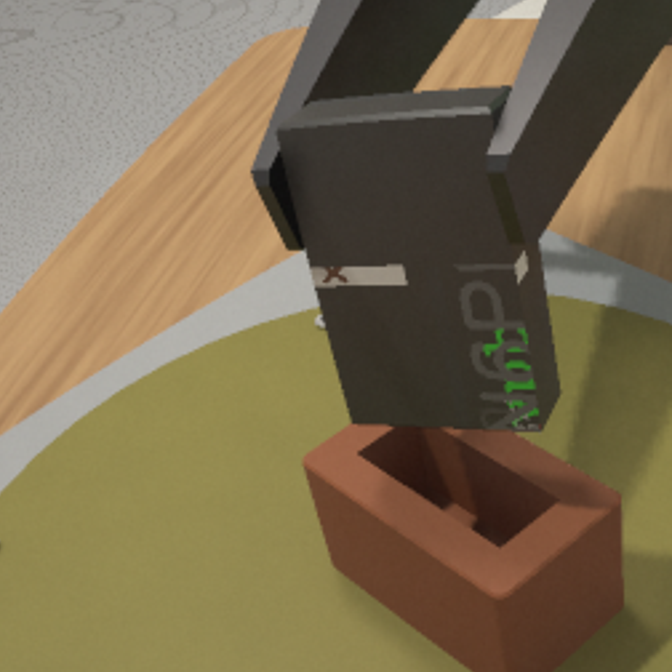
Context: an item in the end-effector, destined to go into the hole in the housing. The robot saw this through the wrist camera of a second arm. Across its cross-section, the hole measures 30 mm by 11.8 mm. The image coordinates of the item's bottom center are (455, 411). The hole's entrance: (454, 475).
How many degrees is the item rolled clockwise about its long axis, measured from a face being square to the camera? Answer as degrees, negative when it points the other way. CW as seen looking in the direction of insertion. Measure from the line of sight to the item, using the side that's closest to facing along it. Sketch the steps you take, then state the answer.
Across its bottom, its midline runs from (369, 408) to (547, 415)
Square to the camera, that would run from (361, 433) to (550, 391)
So it's rolled about 27° clockwise
Answer: 27
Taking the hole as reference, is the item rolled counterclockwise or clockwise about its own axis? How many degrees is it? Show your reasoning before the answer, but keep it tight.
Across its bottom, its midline runs from (369, 408) to (547, 415)
Matched to the hole, that would run from (395, 385) to (523, 441)
So it's rolled about 28° counterclockwise
Answer: Counterclockwise, 28°
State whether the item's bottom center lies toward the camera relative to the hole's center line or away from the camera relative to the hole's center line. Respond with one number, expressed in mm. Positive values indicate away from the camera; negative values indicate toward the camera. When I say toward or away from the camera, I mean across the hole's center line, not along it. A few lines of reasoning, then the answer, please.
Bottom at (455, 411), hole at (454, 475)
Gap along the axis ≈ 10.5 mm
Pushed straight in, it lands at (464, 468)
Its miss has a component of 4.9 px away from the camera
Scale that way ≈ 4.73 px/mm
Offset = 4.9 / 4.73 = 1.0 mm
Answer: 1.0
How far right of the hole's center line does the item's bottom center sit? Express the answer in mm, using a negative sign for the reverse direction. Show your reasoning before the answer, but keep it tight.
Bottom at (455, 411), hole at (454, 475)
Gap along the axis ≈ 10.5 mm
Pushed straight in, it lands at (464, 468)
Its miss has a component of 11.1 px right
Scale that way ≈ 7.07 px/mm
Offset = 11.1 / 7.07 = 1.6 mm
Answer: 1.6
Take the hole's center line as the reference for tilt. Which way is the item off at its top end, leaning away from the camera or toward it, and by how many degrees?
Away from the camera, 7°
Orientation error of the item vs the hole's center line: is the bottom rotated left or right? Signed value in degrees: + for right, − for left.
3
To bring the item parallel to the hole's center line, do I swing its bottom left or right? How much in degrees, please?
Left, 3°
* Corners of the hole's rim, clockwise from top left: (356, 453), (415, 412), (560, 499), (500, 548)
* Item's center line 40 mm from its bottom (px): (398, 131)
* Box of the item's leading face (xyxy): [358, 393, 556, 432]
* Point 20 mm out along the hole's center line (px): (436, 362)
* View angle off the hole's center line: 48°
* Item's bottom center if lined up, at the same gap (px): (445, 418)
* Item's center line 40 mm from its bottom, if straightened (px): (418, 143)
